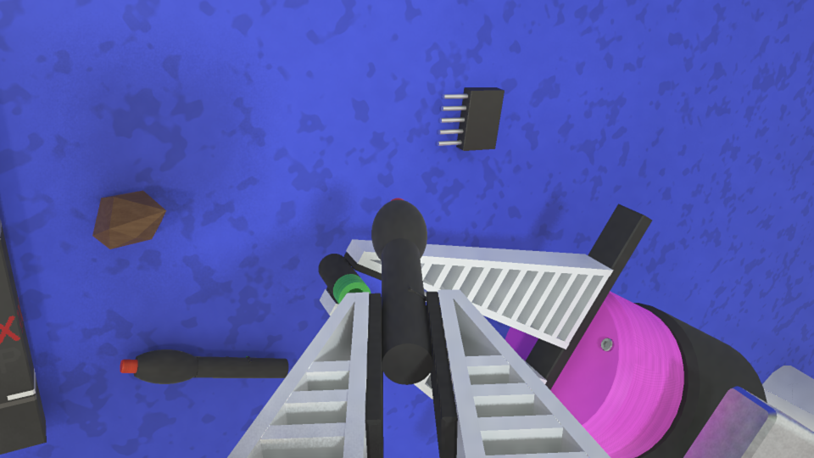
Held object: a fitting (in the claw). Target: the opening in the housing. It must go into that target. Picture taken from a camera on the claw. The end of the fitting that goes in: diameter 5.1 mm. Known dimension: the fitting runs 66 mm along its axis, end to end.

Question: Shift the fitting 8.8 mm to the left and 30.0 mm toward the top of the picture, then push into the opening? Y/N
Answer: No. That move goes the wrong way. Swing the fitting's back end 20° to the right and 6° toward the top of the picture, pivoting on its leading end. Move the fitting 8.8 mm to the left and 30.0 mm toward the bottom of the picture. Then push it straight in.
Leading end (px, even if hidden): (397, 206)
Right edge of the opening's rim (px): (364, 296)
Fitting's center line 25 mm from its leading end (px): (400, 250)
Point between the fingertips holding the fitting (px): (403, 314)
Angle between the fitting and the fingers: 0°
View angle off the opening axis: 31°
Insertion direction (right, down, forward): [-0.37, -0.31, 0.87]
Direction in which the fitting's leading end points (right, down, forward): [-0.04, -0.43, 0.90]
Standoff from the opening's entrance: 11.4 mm
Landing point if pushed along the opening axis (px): (382, 194)
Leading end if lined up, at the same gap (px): (367, 315)
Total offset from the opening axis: 31.3 mm
